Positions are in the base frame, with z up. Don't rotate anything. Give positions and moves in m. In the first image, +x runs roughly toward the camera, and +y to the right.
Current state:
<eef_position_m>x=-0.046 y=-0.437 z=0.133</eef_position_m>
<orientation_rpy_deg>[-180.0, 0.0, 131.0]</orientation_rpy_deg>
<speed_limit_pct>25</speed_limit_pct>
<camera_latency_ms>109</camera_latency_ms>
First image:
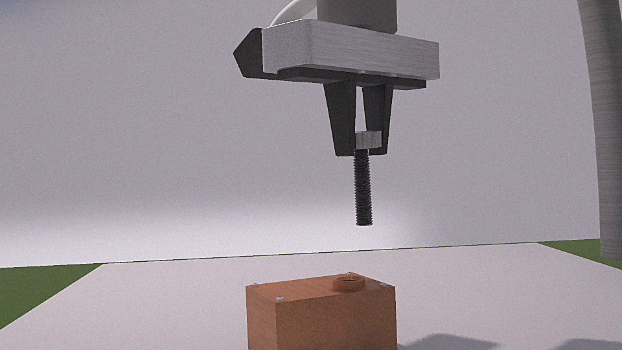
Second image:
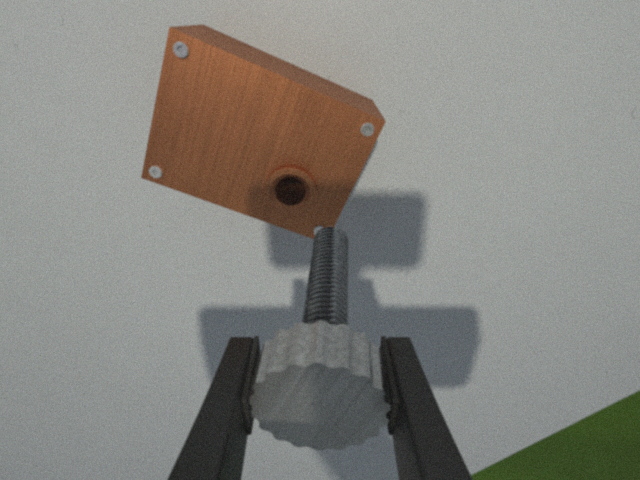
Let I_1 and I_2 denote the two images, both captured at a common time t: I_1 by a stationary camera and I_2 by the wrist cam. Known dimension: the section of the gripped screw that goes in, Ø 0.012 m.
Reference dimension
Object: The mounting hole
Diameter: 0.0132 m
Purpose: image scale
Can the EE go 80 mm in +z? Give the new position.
x=-0.046 y=-0.437 z=0.213
